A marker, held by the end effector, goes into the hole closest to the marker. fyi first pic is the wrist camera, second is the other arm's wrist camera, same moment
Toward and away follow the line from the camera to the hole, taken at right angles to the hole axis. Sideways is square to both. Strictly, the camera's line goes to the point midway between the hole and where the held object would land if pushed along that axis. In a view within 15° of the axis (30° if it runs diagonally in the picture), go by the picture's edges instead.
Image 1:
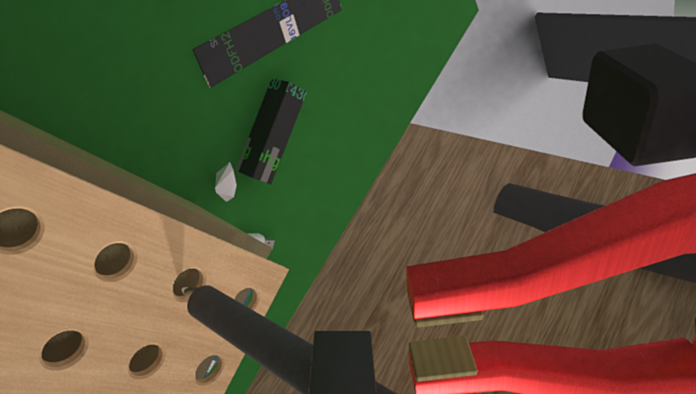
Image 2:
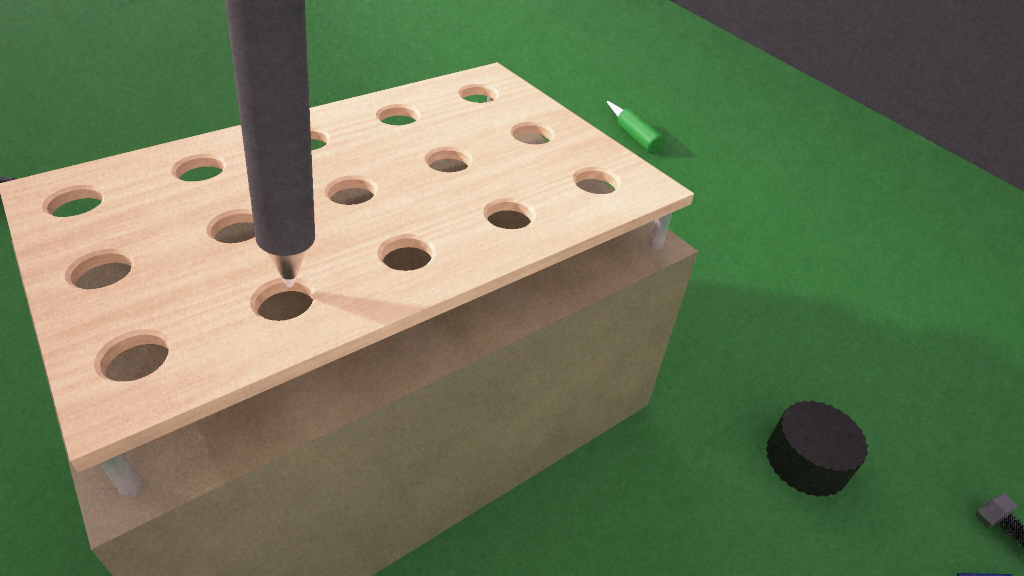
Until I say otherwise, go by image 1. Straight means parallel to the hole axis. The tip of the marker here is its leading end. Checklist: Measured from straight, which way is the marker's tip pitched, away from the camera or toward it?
The tip is pitched 6° away from the camera.

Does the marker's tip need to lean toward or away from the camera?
It needs to lean toward the camera.

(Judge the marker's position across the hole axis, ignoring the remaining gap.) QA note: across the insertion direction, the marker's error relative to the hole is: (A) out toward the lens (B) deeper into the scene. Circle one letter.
A

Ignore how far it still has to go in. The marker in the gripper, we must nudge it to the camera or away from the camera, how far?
Away from the camera, 2.1 mm.

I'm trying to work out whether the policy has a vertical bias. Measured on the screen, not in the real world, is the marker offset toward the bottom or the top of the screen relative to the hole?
Bottom

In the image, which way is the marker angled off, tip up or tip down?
Tip down
